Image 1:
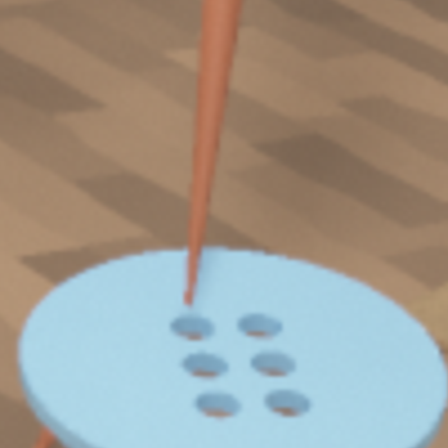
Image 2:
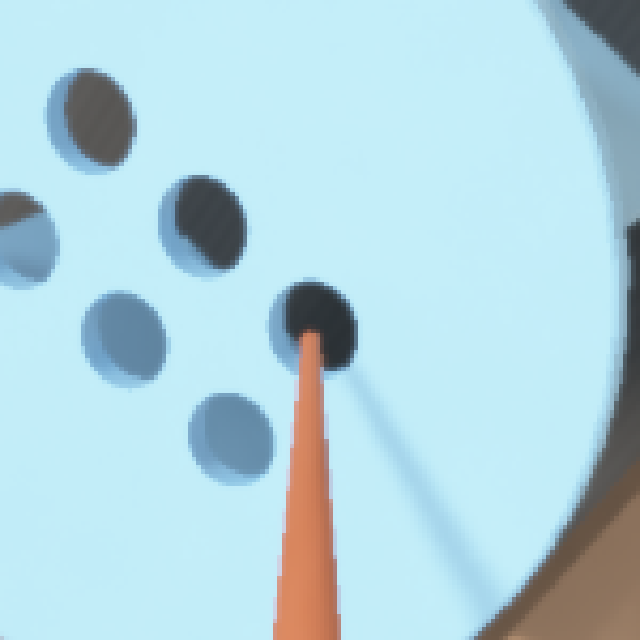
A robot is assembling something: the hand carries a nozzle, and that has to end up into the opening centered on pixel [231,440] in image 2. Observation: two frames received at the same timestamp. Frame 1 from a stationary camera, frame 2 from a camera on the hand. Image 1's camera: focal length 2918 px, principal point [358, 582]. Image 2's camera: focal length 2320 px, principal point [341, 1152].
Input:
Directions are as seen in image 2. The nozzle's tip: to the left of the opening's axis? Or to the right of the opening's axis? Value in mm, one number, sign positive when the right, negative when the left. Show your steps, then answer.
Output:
Tip at [310, 339], opening at [231, 440]
Gap along the axis ≈ 3.7 mm
Pushed straight in, it lands at [327, 328]
Its miss has a component of 98.3 px to the right
Scale that way ≈ 12.17 px/mm
Offset = 98.3 / 12.17 = 8.1 mm
Final answer: 8.1
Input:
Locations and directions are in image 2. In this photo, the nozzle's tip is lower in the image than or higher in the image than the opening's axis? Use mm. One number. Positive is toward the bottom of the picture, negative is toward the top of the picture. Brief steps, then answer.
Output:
Tip at [310, 339], opening at [231, 440]
Gap along the axis ≈ 3.7 mm
Pushed straight in, it lands at [327, 328]
Its miss has a component of 120.4 px toward the top of the picture
Scale that way ≈ 13.23 px/mm
Offset = 120.4 / 13.23 = 9.1 mm
Final answer: -9.1
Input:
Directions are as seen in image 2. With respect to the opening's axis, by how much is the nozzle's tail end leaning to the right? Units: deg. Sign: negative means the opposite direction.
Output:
18
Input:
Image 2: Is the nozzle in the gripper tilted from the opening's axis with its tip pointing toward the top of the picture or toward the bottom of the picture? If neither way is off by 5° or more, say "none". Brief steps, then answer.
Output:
Tip at [310, 339]
30 mm back along its center line: [307, 620]
If it were straight, that would be at [151, 444]
The difference has a component of 179.9 px toward the bottom of the picture
At about 15.05 px/mm, that's 179.9 / 15.05 = 12.0 mm
Its tail end leans asin(12.0 / 30) = 24° that way, so its tip points toward the top of the picture
Final answer: up
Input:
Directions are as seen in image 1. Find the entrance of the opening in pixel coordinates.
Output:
[260, 326]
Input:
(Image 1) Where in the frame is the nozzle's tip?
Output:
[188, 305]
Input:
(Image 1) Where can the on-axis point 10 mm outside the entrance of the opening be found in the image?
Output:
[266, 273]
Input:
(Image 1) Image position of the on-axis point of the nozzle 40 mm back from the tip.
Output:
[216, 56]
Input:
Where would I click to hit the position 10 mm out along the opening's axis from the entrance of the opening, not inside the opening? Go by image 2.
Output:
[182, 474]
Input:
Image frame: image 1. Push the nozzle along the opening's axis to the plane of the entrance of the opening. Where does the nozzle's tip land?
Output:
[186, 325]
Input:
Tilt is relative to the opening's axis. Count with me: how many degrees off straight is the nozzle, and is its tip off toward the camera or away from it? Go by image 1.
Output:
30 degrees, toward the camera.
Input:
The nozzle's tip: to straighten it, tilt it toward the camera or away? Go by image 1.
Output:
Away, by 30°.
